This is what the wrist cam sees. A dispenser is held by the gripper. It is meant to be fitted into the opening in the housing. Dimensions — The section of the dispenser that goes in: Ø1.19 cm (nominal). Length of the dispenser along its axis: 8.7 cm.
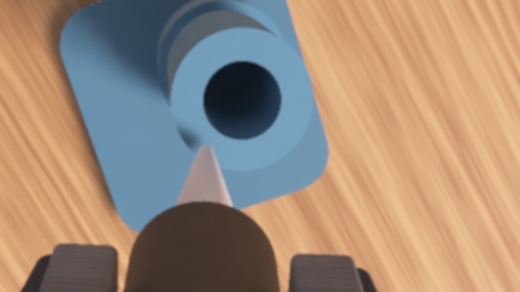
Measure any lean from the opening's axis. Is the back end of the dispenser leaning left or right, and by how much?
Left, 3.1°
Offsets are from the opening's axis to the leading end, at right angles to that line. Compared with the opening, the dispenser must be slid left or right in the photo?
Right
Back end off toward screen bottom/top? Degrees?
Toward screen bottom, 7.0°
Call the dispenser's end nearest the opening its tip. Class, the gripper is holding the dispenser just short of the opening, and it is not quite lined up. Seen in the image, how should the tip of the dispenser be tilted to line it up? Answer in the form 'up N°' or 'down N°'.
down 7.0°
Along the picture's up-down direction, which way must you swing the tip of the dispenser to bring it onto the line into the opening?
Downward
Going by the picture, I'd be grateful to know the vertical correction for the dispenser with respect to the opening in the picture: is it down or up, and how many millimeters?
Up, 8 mm
